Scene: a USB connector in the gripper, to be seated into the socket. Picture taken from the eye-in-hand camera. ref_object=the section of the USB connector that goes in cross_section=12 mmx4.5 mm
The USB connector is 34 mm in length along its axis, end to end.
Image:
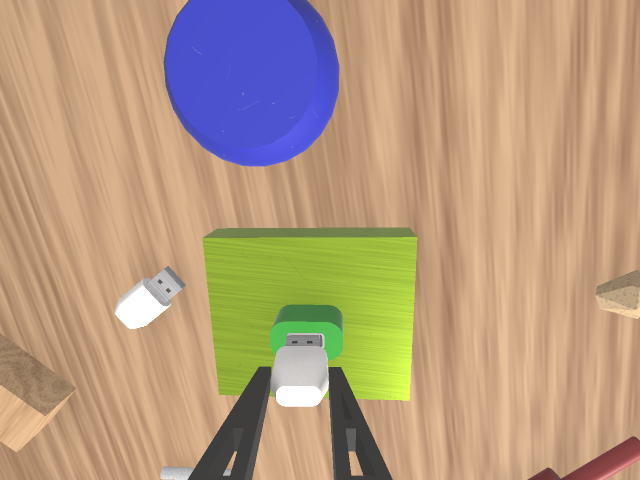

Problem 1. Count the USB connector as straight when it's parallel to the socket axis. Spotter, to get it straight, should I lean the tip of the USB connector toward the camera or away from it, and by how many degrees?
Toward the camera, 5°

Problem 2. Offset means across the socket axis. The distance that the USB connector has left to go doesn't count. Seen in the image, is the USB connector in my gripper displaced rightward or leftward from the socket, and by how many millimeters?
Leftward, 1.0 mm

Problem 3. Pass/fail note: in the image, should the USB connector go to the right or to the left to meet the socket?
To the right

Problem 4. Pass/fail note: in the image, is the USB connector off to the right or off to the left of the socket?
Off to the left

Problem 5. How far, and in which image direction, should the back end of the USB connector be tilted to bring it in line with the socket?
4° to the left
